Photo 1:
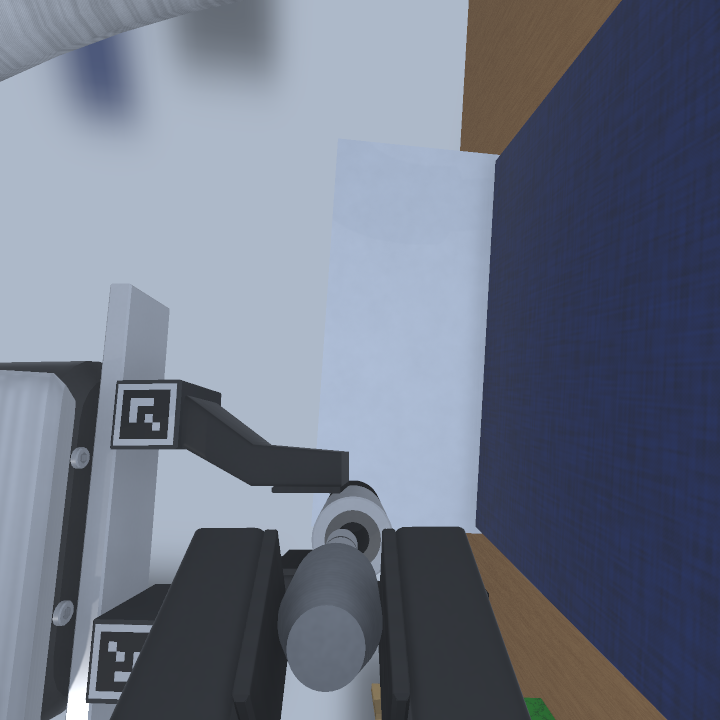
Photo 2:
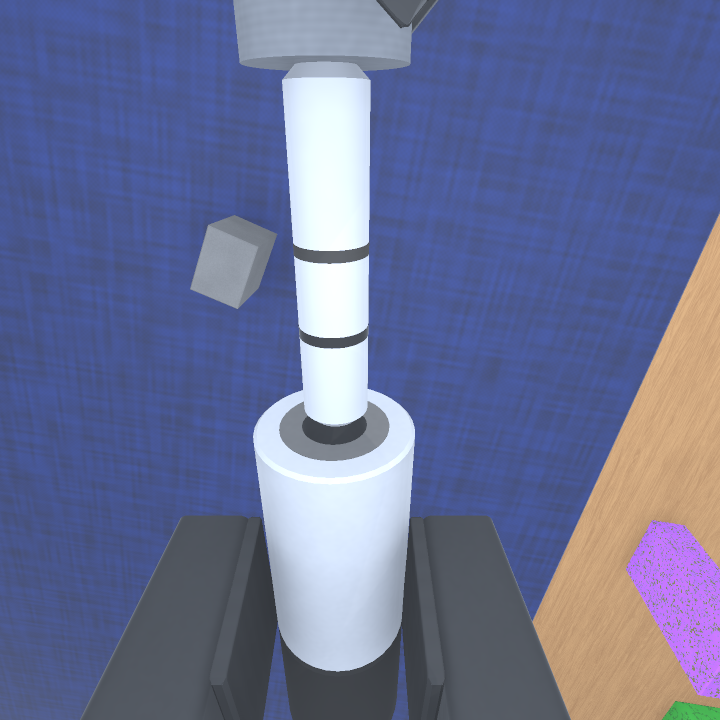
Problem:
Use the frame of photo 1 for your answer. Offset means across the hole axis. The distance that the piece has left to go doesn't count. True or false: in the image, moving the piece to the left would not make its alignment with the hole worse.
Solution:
False
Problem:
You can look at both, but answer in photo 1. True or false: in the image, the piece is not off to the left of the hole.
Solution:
False
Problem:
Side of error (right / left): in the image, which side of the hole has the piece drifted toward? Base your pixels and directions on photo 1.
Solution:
Left
